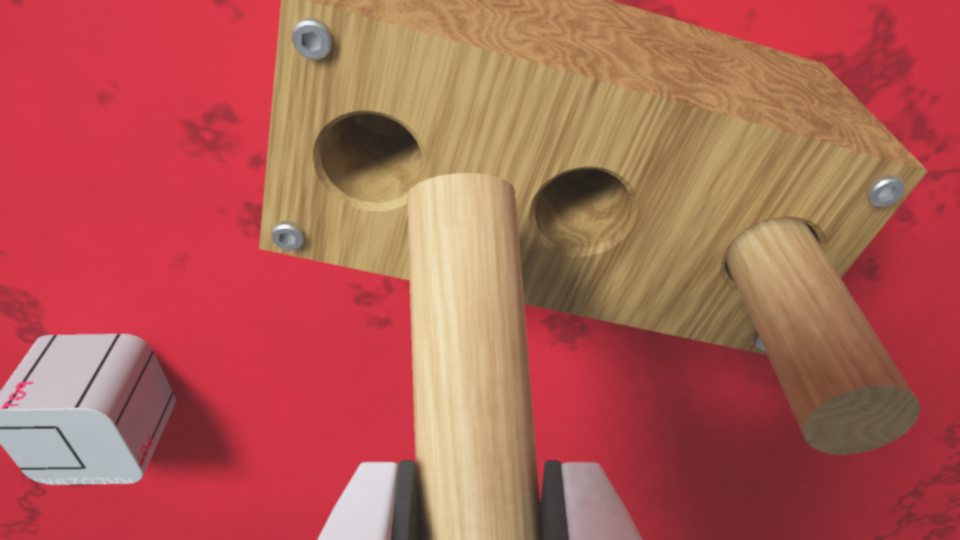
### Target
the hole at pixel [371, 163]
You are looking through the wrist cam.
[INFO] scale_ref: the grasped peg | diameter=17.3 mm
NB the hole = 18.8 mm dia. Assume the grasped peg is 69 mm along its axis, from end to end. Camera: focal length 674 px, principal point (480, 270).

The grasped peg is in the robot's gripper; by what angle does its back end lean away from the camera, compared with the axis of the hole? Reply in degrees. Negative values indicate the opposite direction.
33

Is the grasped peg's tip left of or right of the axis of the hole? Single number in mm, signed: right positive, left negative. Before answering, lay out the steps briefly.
Tip at (461, 195), hole at (371, 163)
Gap along the axis ≈ 16.7 mm
Pushed straight in, it lands at (463, 143)
Its miss has a component of 88.4 px right
Scale that way ≈ 5.56 px/mm
Offset = 88.4 / 5.56 = 15.9 mm
Answer: 15.9

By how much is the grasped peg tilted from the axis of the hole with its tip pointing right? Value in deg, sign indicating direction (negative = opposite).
-9

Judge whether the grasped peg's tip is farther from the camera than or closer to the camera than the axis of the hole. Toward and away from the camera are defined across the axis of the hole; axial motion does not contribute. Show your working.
Tip at (461, 195), hole at (371, 163)
Gap along the axis ≈ 16.7 mm
Pushed straight in, it lands at (463, 143)
Its miss has a component of 34.1 px closer to the camera
Scale that way ≈ 4.83 px/mm
Offset = 34.1 / 4.83 = 7.1 mm
Answer: Closer
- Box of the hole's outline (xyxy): [319, 117, 422, 205]
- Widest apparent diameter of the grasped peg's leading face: 108 px
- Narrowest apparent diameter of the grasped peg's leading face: 41 px
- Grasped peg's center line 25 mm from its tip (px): (470, 350)
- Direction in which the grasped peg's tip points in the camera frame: [-0.06, -0.96, 0.27]
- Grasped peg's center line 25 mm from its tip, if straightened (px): (457, 300)
